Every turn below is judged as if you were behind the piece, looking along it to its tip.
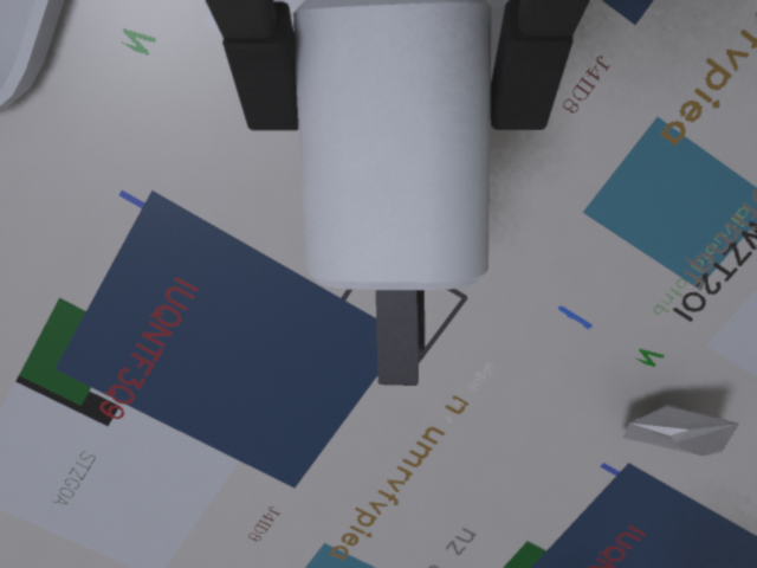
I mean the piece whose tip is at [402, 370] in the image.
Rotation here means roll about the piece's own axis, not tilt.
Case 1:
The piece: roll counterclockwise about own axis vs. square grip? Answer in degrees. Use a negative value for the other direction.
-7
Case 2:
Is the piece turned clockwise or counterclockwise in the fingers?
Clockwise
